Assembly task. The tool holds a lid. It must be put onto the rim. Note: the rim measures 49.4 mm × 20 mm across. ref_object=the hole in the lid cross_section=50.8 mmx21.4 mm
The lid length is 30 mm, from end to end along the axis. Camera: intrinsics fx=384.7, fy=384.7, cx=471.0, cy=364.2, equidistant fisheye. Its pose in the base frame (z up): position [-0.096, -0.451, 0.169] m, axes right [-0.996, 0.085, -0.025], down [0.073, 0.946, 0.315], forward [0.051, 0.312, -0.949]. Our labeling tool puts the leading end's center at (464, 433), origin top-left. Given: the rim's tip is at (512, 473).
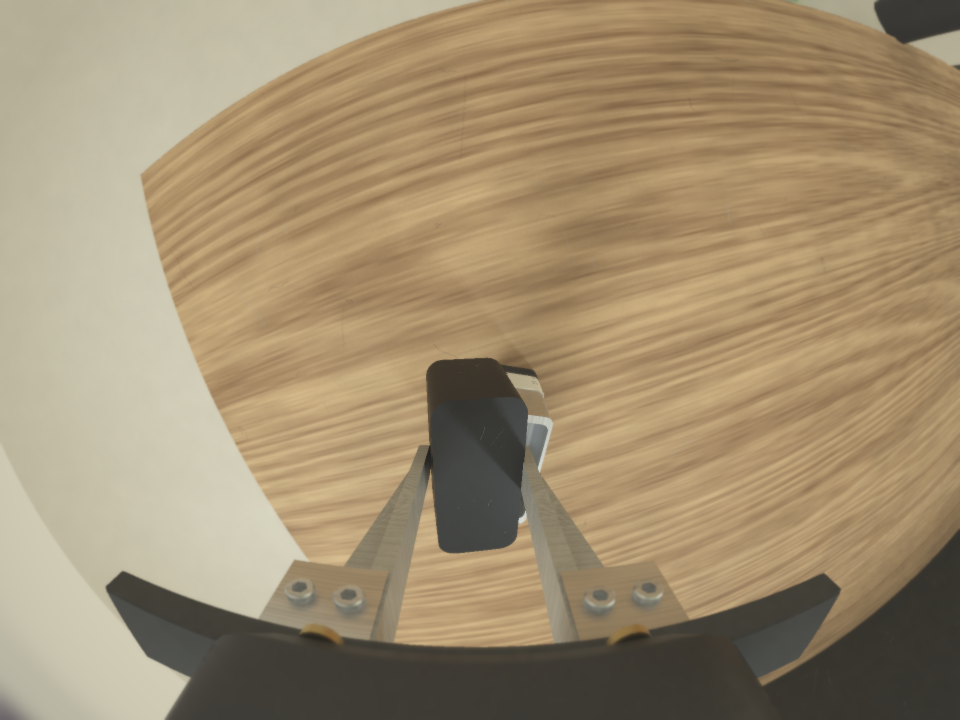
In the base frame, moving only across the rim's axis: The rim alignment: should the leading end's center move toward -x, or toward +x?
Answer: -x

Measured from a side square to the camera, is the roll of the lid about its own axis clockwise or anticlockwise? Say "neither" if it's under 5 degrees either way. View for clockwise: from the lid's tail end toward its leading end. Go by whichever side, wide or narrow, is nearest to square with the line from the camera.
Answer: Clockwise

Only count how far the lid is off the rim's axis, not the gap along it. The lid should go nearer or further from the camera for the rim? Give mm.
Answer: Further, 19.5 mm.
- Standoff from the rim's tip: 3.0 mm

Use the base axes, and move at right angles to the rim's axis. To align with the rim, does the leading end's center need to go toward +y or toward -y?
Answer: +y
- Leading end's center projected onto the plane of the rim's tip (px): (465, 428)

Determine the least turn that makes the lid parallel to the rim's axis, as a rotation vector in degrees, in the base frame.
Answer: [3, 10, 0]

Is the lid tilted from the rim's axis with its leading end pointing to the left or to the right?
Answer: Left

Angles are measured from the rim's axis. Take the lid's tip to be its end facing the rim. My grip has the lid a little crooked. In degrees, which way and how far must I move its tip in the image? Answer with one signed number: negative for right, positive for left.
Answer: -10°

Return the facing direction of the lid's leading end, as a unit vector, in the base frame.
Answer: [0.17, -0.05, -0.98]

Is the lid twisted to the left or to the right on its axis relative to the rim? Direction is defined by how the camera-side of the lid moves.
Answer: Left

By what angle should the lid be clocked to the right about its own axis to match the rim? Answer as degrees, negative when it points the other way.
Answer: 9

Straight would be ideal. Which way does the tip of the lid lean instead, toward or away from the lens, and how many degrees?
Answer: Toward the lens, 2°

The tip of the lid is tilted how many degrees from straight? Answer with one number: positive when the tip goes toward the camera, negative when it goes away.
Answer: +2°
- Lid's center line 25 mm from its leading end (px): (476, 476)
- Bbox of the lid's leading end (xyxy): [425, 356, 502, 496]
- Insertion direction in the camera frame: [0.03, -0.32, 0.95]
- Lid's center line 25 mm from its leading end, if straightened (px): (461, 474)
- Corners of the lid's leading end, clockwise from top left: (425, 360), (502, 356), (497, 490), (432, 496)
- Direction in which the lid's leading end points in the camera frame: [-0.15, -0.34, 0.93]
